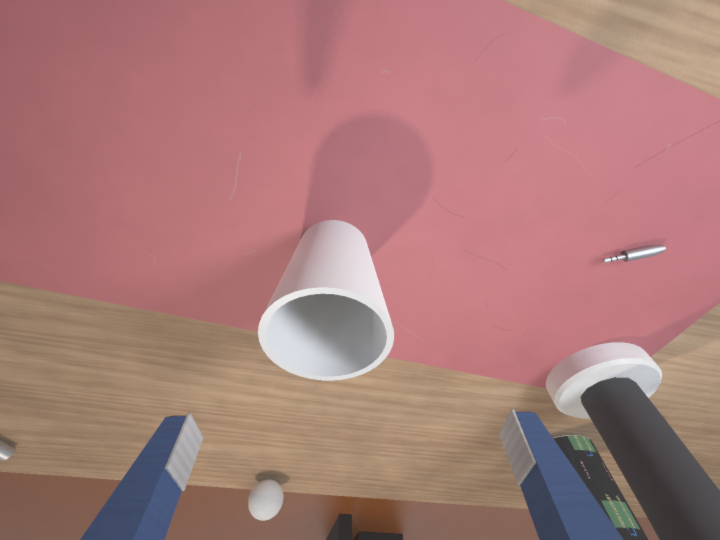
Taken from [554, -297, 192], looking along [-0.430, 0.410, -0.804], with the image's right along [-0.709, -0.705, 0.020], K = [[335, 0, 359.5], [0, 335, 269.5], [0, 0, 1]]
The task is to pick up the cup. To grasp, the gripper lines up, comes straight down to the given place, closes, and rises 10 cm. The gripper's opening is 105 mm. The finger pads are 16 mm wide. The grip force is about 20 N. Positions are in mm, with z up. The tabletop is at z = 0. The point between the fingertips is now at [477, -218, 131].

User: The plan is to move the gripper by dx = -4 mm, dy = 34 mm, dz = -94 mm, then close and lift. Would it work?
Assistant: Yes
